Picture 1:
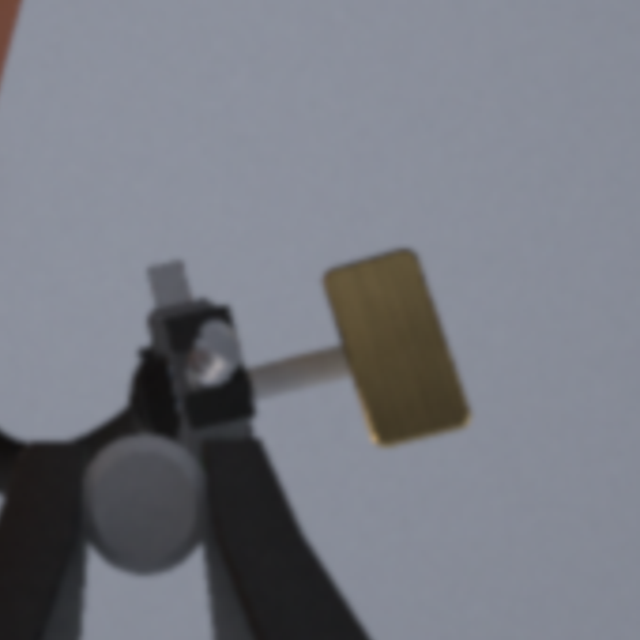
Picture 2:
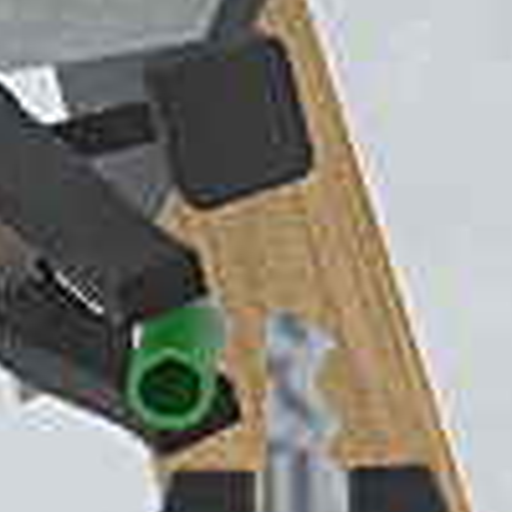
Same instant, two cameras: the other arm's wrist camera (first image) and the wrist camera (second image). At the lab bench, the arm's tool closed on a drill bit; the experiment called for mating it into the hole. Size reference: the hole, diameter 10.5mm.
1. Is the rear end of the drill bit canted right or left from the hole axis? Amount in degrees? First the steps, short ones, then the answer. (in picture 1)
Leading end at [222, 343]
50 mm back along its center line: [209, 365]
If it were straight, that would be at [205, 363]
The difference has a component of 4.5 px right
At about 4.33 px/mm, that's 4.5 / 4.33 = 1.0 mm
Its rear end leans asin(1.0 / 50) = 1° that way, so its leading end points left
Final answer: 1° right
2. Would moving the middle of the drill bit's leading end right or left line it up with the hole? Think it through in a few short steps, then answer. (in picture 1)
Leading end at [222, 343], hole at [144, 493]
Gap along the axis ≈ 23.2 mm
Pushed straight in, it lands at [233, 330]
Its miss has a component of 91.9 px right
Scale that way ≈ 6.44 px/mm
Offset = 91.9 / 6.44 = 14.3 mm
Final answer: left
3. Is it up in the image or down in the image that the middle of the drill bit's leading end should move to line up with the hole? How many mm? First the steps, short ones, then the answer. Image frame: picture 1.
Leading end at [222, 343], hole at [144, 493]
Gap along the axis ≈ 23.2 mm
Pushed straight in, it lands at [233, 330]
Its miss has a component of 162.2 px up in the image
Scale that way ≈ 6.65 px/mm
Offset = 162.2 / 6.65 = 24.4 mm
Final answer: 24.4 mm down
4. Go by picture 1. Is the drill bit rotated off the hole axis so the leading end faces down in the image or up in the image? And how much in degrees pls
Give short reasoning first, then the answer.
Leading end at [222, 343]
50 mm back along its center line: [209, 365]
If it were straight, that would be at [205, 363]
The difference has a component of 2.0 px down in the image
At about 4.41 px/mm, that's 2.0 / 4.41 = 0.5 mm
Its rear end leans asin(0.5 / 50) = 1° that way, so its leading end points up in the image
Final answer: 1° up
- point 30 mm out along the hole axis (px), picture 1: [144, 483]
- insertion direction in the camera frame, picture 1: [-0.01, -0.27, -0.96]
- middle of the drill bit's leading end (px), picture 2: [298, 333]
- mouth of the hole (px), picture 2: [170, 388]
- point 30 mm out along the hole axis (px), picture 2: [155, 485]
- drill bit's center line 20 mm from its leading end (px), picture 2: [299, 395]
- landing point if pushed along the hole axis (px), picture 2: [294, 273]
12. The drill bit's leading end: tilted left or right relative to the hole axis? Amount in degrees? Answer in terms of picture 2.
1° right
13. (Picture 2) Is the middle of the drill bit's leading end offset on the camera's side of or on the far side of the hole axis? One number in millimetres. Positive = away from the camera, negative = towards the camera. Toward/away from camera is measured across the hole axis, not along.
-21.1
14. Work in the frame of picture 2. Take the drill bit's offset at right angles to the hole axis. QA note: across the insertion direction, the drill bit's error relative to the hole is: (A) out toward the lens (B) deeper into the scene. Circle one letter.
A
